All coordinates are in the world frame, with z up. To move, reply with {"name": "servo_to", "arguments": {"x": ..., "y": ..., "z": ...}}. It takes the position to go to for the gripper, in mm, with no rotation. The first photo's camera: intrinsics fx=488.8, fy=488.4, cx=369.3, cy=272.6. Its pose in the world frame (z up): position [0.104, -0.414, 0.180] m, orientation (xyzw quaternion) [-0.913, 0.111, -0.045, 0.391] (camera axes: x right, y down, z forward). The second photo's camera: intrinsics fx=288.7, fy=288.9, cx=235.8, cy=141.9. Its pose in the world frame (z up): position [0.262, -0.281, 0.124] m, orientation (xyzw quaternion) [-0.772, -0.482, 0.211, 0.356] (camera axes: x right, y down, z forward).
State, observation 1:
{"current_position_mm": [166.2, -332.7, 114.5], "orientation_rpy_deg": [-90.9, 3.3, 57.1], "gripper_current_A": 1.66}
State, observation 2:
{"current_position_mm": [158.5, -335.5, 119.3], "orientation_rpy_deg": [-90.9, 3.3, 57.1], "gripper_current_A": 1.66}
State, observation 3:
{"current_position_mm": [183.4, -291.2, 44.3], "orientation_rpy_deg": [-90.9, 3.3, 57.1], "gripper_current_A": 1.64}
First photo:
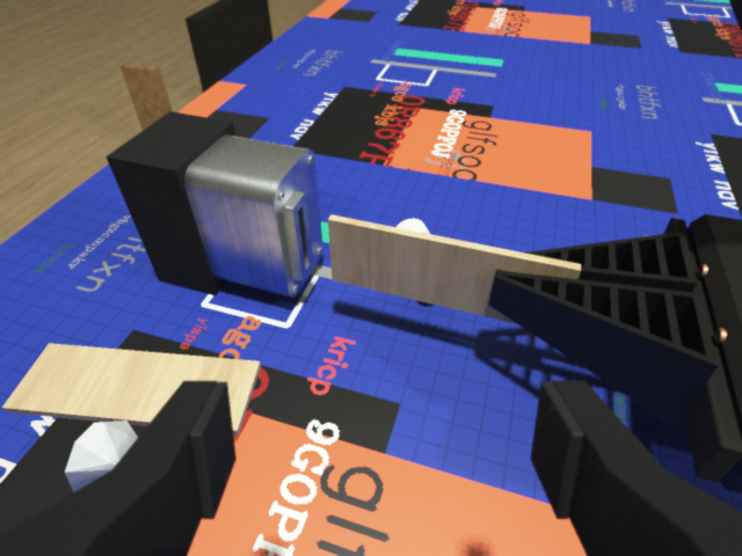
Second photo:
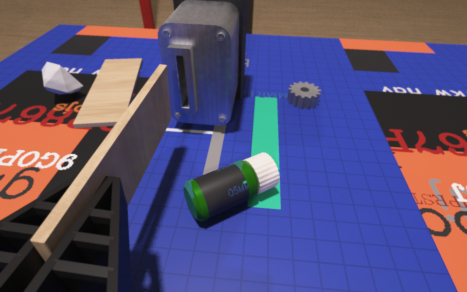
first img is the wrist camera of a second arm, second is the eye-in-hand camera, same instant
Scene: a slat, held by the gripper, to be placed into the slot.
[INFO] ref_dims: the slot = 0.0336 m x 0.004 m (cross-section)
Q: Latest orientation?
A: [-90.9, 3.3, 57.1]
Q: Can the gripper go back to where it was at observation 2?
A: {"name": "servo_to", "arguments": {"x": 158.5, "y": -335.5, "z": 119.3}}
